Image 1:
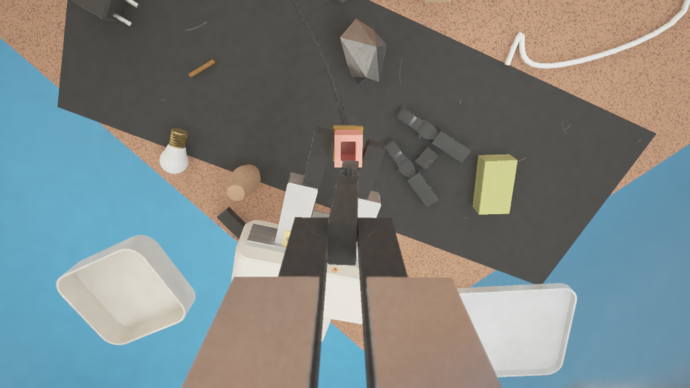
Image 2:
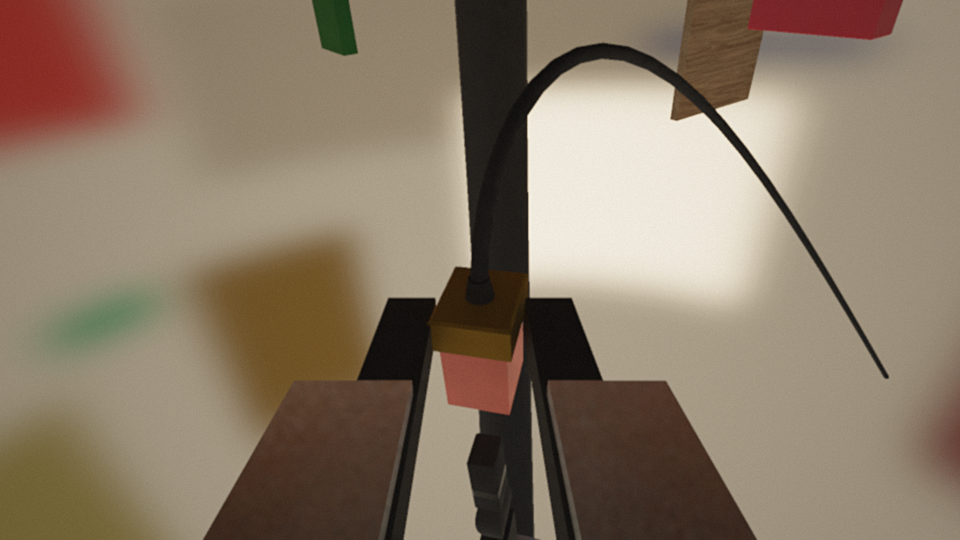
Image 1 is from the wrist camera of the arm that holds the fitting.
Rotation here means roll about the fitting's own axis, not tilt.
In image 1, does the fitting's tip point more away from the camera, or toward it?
Away

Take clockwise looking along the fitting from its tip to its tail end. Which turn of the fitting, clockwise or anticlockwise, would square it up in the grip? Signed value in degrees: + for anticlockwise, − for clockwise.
0

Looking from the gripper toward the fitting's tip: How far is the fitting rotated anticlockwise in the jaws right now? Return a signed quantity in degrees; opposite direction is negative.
0
